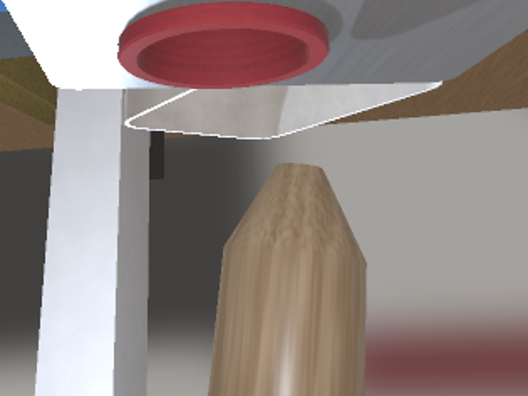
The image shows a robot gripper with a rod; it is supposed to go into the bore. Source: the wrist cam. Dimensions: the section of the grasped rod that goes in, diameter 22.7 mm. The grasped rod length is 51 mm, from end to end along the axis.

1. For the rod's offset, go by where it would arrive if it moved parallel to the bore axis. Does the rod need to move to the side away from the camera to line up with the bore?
No

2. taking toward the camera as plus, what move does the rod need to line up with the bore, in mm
+22.8 mm

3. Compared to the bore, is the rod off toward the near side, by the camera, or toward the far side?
Toward the far side, 22.8 mm.

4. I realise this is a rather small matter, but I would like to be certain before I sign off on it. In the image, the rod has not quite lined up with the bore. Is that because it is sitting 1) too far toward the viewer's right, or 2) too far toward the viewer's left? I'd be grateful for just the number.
1

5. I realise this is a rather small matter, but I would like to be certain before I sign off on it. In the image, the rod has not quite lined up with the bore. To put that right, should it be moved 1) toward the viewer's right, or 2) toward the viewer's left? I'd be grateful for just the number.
2

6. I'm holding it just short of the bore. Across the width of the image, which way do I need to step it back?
To the left.

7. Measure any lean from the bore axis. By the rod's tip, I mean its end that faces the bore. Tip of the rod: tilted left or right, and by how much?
Right by 8.9°

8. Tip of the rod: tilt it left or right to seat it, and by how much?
Left by 8.9°

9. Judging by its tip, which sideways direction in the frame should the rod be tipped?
Left
